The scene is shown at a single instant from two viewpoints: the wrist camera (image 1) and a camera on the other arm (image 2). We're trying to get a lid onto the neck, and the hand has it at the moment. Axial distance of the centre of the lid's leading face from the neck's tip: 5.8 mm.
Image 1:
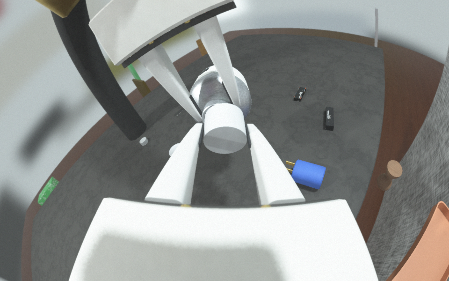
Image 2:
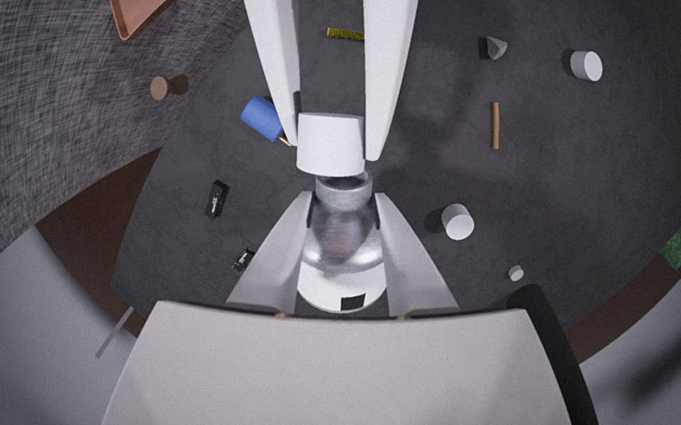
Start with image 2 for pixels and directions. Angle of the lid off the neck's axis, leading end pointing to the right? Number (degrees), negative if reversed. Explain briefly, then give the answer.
Leading end at (330, 166)
20 mm back along its center line: (333, 130)
If it were straight, that would be at (330, 132)
The difference has a component of 2.5 px to the right
At about 1.94 px/mm, that's 2.5 / 1.94 = 1.3 mm
Its back end leans asin(1.3 / 20) = 4° that way, so its leading end points to the left
So: -4

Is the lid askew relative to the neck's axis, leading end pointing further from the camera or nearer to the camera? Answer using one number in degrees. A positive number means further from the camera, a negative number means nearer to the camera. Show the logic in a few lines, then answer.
If it were straight, the lid would be seen about 60° from end-on
It's seen about 75° from end-on
Its back end leans 75 - 60 = 15° further from the camera, so its leading end points nearer to the camera
So: -15
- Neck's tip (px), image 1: (217, 119)
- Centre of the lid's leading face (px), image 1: (224, 118)
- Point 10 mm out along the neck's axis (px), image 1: (217, 124)
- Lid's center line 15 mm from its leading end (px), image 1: (224, 129)
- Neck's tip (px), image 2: (344, 174)
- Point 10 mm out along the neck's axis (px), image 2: (344, 159)
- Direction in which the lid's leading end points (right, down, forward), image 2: [-0.07, 0.90, 0.42]
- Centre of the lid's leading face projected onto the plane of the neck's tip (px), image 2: (330, 175)
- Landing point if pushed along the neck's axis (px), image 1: (224, 115)

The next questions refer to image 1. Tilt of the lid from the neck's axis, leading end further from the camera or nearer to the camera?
Nearer
